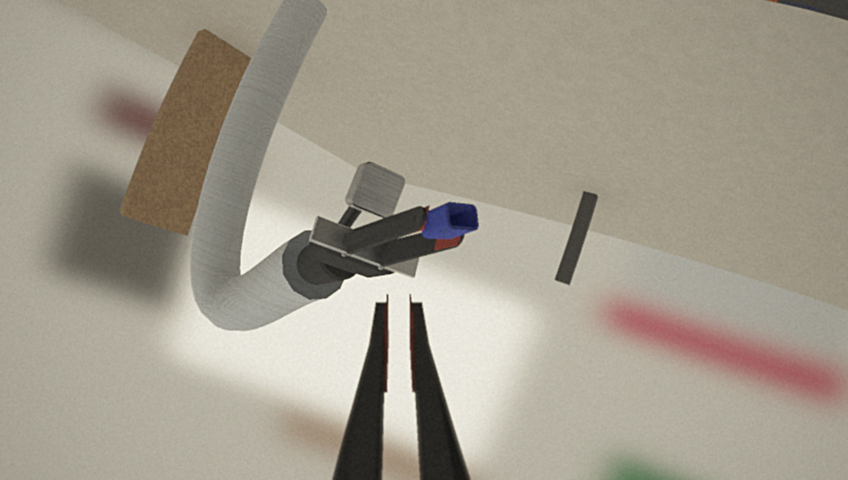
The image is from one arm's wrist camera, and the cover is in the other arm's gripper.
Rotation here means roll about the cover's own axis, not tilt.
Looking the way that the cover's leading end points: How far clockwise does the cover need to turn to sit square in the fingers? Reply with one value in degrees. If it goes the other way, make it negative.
-18
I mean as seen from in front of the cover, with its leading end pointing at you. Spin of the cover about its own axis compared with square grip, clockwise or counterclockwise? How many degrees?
18 deg counterclockwise
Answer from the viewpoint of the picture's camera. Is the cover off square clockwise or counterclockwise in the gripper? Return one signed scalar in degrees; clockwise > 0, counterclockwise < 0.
-18
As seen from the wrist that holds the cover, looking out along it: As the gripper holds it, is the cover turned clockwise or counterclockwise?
Clockwise
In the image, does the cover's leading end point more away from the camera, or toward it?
Toward
